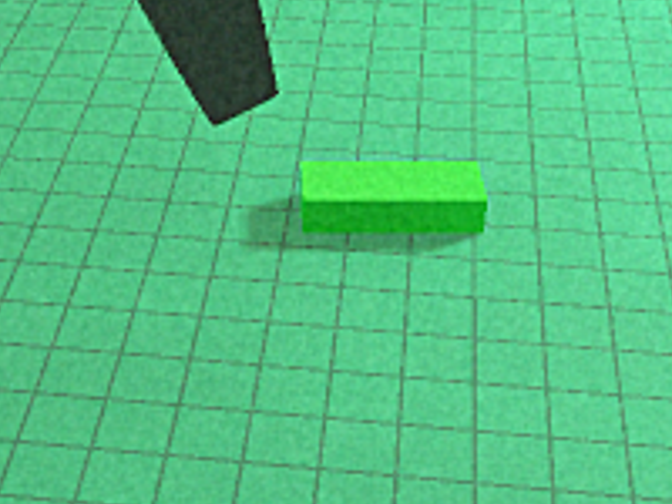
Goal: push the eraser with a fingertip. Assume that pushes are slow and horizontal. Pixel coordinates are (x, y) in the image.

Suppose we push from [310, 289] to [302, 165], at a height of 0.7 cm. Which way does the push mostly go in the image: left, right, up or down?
up

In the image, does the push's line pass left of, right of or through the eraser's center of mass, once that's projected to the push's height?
Left of it

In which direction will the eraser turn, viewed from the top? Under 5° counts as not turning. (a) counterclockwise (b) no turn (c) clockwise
c
